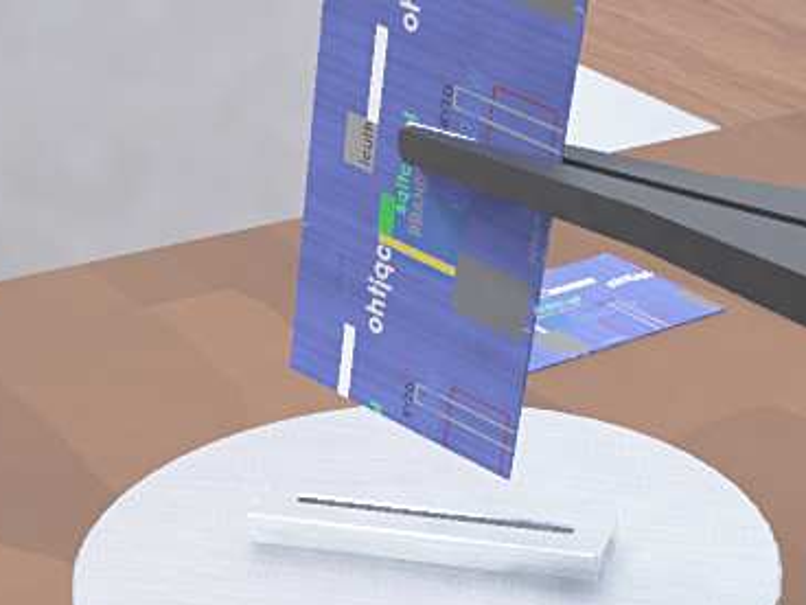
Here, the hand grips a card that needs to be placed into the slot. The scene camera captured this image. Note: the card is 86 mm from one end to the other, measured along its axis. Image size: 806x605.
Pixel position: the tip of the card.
(396, 422)
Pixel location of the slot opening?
(433, 513)
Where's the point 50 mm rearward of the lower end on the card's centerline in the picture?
(429, 159)
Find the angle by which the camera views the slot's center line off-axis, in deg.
62°
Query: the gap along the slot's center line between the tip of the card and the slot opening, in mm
23.5 mm
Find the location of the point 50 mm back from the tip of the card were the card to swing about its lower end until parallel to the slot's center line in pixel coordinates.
(382, 156)
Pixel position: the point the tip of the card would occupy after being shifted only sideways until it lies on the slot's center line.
(428, 403)
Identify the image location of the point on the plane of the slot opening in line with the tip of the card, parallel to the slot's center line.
(402, 534)
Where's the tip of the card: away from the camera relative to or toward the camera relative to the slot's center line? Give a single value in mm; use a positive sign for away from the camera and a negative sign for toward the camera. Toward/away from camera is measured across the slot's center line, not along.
-8.1
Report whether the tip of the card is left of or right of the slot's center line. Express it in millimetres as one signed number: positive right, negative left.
-6.1
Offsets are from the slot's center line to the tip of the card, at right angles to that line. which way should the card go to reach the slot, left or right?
right
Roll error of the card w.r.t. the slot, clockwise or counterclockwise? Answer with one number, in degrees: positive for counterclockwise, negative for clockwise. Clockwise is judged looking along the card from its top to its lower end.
-24
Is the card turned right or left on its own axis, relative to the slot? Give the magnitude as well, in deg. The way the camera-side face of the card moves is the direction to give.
Left, 24°
